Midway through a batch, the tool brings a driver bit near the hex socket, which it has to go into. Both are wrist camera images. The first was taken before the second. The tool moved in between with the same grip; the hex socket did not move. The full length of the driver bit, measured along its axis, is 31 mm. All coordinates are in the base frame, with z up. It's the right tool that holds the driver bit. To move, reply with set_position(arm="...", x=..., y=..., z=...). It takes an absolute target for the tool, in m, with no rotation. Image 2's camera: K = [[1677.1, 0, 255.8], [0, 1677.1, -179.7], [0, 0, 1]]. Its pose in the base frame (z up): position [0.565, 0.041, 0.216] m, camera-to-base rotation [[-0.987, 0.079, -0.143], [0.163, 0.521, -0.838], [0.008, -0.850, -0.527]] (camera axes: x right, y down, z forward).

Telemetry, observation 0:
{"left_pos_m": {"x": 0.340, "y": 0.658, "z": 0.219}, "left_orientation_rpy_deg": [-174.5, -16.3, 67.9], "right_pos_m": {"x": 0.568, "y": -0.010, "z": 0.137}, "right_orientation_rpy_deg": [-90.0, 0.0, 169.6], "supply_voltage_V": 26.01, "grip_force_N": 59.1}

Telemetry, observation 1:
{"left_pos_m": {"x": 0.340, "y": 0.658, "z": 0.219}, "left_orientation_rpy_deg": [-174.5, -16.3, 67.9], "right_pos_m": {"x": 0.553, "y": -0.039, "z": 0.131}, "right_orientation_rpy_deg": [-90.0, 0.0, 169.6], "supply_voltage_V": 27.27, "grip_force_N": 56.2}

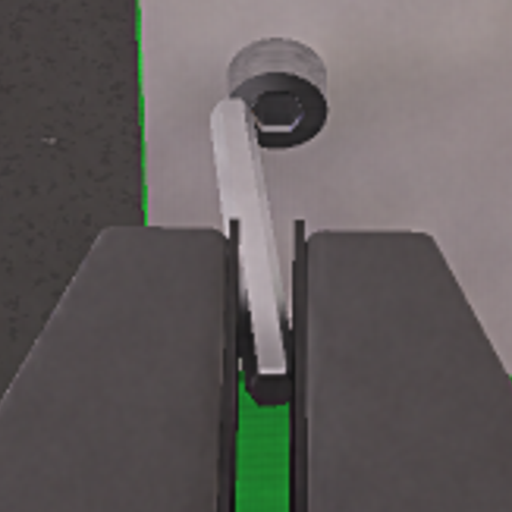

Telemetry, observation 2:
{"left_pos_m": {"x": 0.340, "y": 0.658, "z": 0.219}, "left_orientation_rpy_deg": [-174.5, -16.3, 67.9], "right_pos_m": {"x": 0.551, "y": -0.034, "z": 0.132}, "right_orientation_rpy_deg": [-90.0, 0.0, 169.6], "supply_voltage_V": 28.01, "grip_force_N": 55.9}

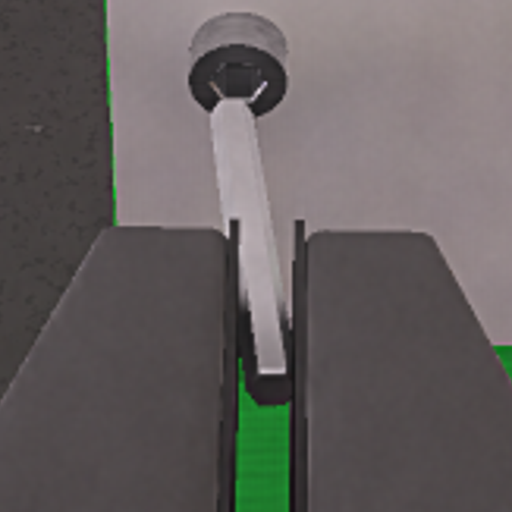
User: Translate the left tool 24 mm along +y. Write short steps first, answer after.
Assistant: Now at {"x": 0.340, "y": 0.658, "z": 0.219}
Move by {"x": 0.000, "y": 0.024, "z": 0.000}
x: 0.340 + 0.000 = 0.340
y: 0.658 + 0.024 = 0.682
z: 0.219 + 0.000 = 0.219
Answer: set_position(arm="left", x=0.340, y=0.682, z=0.219)
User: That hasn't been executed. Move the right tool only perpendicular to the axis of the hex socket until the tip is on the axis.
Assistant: set_position(arm="right", x=0.551, y=-0.034, z=0.131)
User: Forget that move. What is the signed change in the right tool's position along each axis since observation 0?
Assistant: {"x": -0.017, "y": -0.024, "z": -0.005}
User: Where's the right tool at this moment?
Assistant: {"x": 0.551, "y": -0.034, "z": 0.132}
